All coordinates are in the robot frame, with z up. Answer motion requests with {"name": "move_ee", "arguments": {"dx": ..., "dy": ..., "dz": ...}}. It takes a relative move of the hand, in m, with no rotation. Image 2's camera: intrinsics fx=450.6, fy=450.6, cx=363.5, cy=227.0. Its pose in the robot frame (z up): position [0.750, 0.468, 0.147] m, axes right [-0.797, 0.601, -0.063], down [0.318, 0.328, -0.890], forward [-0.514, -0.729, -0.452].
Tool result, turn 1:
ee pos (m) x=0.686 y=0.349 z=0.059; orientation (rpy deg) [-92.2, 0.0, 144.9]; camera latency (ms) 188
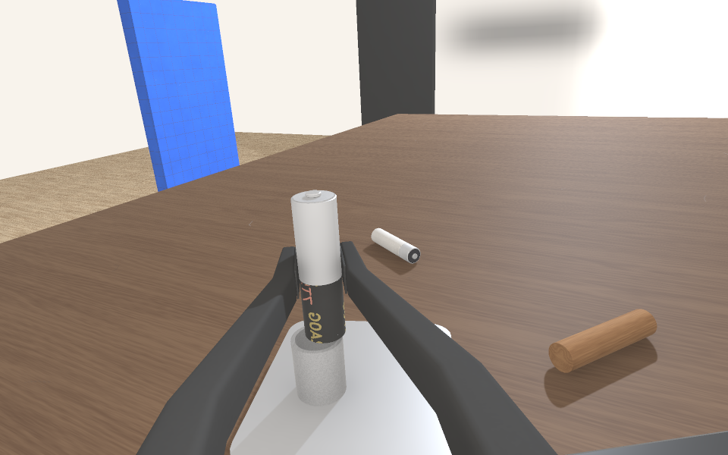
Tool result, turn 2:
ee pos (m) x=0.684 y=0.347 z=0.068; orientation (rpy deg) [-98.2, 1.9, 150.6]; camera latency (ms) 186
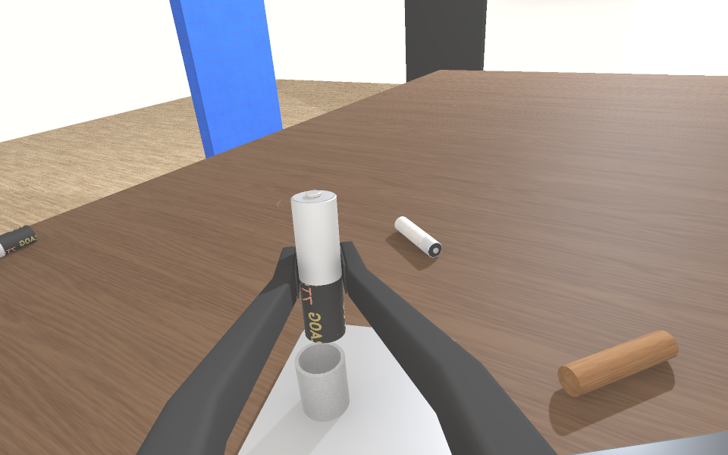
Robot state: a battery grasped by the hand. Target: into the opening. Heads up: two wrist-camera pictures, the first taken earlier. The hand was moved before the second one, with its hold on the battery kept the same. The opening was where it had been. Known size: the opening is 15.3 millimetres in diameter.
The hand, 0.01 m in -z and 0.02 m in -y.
{"name": "move_ee", "arguments": {"dx": 0.000, "dy": -0.020, "dz": -0.010}}
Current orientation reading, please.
[-98.2, 1.9, 150.6]
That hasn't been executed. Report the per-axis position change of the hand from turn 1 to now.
x=-0.002 y=-0.002 z=0.009
